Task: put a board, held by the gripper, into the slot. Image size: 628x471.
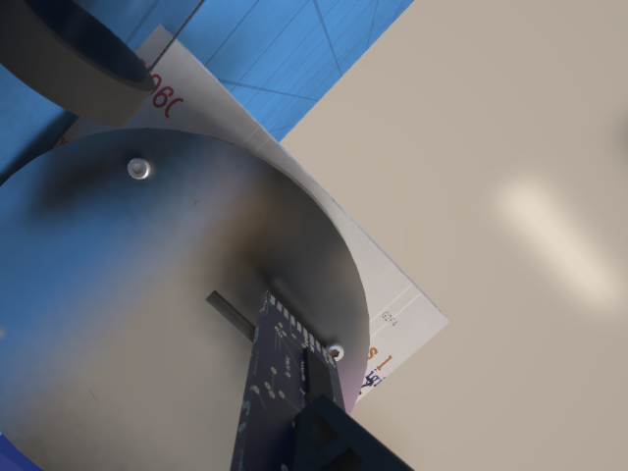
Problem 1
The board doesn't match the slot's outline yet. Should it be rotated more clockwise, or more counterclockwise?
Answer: It should be rotated more counterclockwise.
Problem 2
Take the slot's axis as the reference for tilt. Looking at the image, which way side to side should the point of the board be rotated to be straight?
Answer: Right
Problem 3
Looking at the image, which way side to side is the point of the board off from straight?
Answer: Left
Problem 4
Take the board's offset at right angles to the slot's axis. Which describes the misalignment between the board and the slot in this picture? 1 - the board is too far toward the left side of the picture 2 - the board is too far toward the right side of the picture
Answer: 2
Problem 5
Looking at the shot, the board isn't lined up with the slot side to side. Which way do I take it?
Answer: Left
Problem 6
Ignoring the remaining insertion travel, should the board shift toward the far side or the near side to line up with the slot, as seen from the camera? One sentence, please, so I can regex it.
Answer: It should shift toward the far side.
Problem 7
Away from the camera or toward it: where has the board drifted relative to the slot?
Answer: Toward it
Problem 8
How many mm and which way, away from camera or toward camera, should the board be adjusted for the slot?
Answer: 3.8 mm away from the camera.
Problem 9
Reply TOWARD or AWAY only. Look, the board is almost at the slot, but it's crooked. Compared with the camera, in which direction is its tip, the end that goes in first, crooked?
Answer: TOWARD
